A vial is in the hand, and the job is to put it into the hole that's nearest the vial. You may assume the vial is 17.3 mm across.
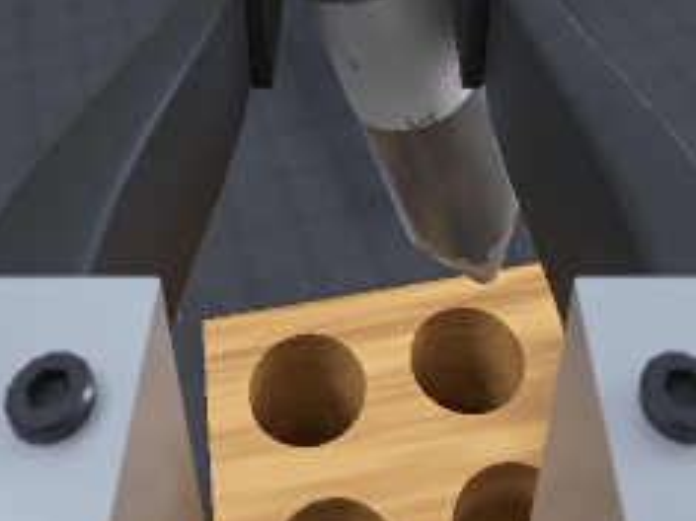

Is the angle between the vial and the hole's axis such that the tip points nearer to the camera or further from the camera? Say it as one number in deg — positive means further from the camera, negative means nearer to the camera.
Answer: 3
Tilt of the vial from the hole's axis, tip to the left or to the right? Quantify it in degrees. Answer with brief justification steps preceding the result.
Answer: Tip at (484, 271)
50 mm back along its center line: (395, 33)
If it were straight, that would be at (510, 19)
The difference has a component of 113.5 px to the left
At about 7.95 px/mm, that's 113.5 / 7.95 = 14.3 mm
Its upper end leans asin(14.3 / 50) = 17° that way, so its tip points to the right
Answer: Right, 17°
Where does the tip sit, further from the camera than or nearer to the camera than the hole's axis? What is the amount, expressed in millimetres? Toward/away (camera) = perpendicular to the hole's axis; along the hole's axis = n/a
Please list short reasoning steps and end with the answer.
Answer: Tip at (484, 271), hole at (467, 358)
Gap along the axis ≈ 30.0 mm
Pushed straight in, it lands at (473, 383)
Its miss has a component of 24.1 px nearer to the camera
Scale that way ≈ 5.45 px/mm
Offset = 24.1 / 5.45 = 4.4 mm
Answer: Nearer, 4.4 mm
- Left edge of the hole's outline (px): (410, 348)
